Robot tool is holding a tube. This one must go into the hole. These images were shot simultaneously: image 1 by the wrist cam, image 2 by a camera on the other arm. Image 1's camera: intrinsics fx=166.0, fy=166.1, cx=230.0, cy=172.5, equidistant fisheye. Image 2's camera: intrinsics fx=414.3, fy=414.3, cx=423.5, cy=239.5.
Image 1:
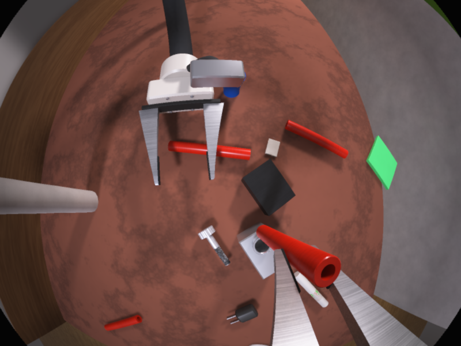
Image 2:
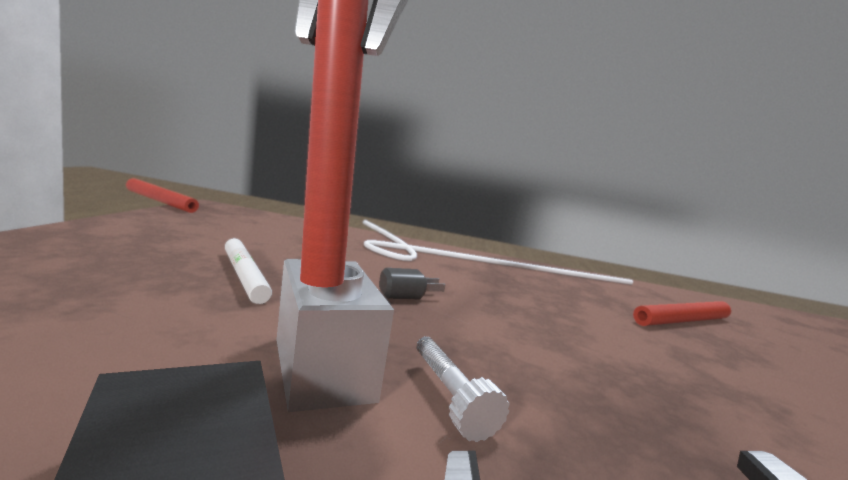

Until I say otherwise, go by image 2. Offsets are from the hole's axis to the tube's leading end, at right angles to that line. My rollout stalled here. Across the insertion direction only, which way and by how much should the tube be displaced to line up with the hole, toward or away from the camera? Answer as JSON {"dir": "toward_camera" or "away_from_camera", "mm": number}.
{"dir": "away_from_camera", "mm": 16.2}
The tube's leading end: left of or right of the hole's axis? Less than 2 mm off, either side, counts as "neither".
left
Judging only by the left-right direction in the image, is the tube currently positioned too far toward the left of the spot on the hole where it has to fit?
Yes
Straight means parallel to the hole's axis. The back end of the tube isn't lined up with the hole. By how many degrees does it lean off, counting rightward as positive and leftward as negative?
-2°
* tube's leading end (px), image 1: [263, 231]
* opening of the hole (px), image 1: [262, 245]
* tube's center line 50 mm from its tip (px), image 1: [277, 241]
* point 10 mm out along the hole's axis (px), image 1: [264, 248]
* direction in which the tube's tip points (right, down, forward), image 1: [-0.06, 0.18, 0.98]
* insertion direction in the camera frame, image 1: [-0.02, 0.18, 0.98]
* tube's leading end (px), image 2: [322, 280]
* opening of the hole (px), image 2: [337, 269]
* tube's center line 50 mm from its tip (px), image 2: [332, 151]
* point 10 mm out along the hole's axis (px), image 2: [340, 247]
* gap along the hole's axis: 0.5 mm
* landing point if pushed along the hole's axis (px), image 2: [321, 281]
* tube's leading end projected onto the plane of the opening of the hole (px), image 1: [263, 231]
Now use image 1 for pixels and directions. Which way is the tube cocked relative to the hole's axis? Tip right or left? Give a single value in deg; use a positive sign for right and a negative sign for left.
-2
